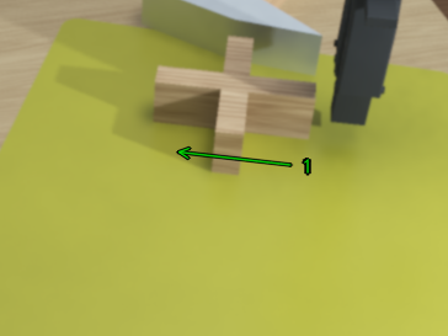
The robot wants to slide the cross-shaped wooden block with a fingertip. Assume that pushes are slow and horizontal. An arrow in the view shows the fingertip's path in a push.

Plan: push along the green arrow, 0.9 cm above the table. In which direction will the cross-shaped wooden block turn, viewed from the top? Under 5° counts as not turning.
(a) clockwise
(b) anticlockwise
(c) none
a
